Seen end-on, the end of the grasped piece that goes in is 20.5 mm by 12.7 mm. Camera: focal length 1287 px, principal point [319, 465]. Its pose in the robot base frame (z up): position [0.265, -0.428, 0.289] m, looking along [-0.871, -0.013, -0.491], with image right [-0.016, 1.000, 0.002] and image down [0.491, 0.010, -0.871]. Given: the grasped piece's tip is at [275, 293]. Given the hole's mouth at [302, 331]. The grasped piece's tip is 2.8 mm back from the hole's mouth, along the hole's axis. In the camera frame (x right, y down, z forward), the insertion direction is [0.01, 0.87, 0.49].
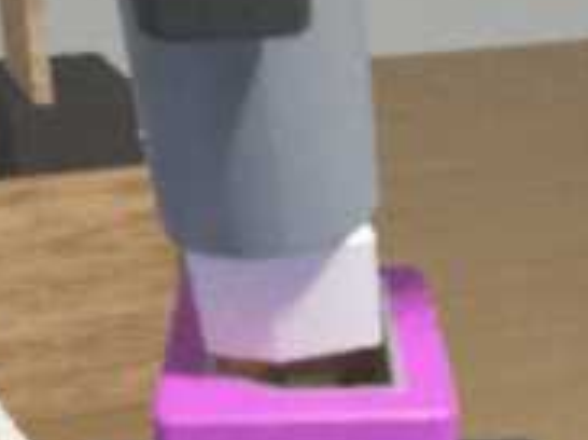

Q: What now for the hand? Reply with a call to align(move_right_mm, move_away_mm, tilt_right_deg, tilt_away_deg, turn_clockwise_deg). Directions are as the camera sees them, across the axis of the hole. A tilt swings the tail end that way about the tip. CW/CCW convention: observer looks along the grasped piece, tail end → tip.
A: align(2.1, -1.2, 5, 8, 9)
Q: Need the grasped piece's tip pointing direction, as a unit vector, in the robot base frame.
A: [-0.14, 0.09, -0.99]
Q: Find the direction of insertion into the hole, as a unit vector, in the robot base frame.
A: [0.00, 0.02, -1.00]
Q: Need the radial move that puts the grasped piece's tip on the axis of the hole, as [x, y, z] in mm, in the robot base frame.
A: [1.1, 2.1, 0.0]
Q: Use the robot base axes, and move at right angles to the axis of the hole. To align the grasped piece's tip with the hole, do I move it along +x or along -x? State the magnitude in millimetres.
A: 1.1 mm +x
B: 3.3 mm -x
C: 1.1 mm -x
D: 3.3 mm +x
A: A
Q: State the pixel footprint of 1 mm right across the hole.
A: 12.5
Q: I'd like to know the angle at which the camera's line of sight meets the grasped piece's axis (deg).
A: 60.4 degrees
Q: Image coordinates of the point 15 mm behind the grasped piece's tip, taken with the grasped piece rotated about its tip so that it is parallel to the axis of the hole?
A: [269, 103]
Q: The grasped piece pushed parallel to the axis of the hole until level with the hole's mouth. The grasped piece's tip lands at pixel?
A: [276, 326]
